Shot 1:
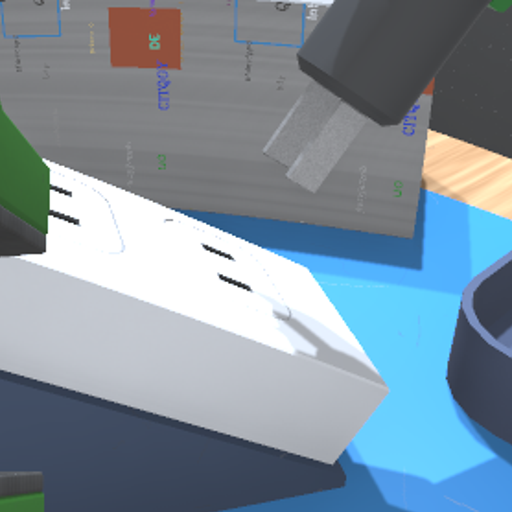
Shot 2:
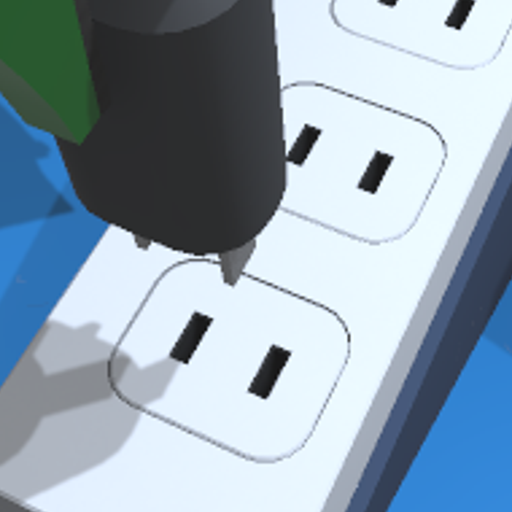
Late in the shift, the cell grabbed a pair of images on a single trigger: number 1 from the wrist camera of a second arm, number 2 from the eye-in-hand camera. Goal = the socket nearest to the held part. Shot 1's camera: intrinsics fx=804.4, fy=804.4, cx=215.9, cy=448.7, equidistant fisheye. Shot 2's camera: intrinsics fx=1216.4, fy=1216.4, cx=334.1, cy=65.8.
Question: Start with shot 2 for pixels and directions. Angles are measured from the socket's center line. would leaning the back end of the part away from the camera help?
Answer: yes
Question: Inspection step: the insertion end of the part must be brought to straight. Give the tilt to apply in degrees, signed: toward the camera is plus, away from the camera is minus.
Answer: 4°
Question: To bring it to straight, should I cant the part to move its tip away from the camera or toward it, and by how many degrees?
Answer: Tip toward the camera, 4°
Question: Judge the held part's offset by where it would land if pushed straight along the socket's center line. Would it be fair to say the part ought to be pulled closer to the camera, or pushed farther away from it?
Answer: pulled
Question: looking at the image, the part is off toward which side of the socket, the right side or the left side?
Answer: the left side
